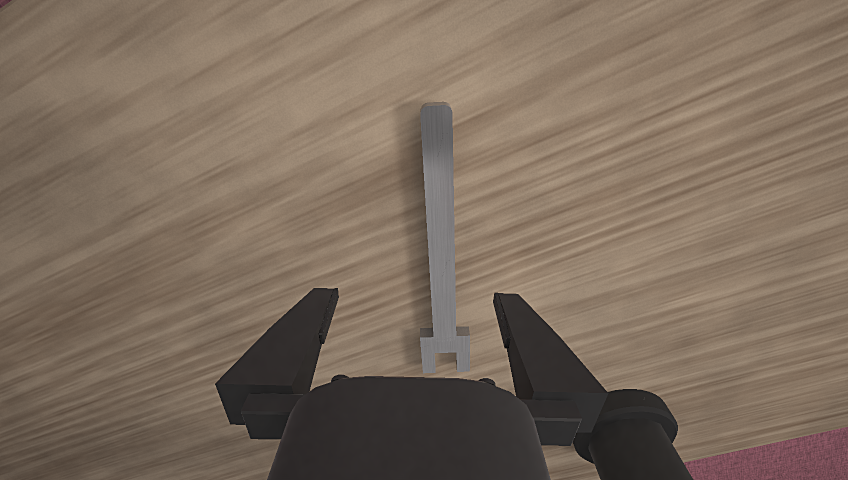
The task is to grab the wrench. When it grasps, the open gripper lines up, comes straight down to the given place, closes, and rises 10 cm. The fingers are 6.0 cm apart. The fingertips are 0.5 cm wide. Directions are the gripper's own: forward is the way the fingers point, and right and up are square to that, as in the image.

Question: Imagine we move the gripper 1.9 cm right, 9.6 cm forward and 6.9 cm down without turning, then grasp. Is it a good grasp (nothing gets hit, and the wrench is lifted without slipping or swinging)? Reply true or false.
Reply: true

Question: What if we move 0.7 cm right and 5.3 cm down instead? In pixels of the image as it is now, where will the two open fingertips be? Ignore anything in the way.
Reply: (363, 383) and (493, 386)

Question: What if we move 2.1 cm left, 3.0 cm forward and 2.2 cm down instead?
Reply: (310, 287) and (434, 291)
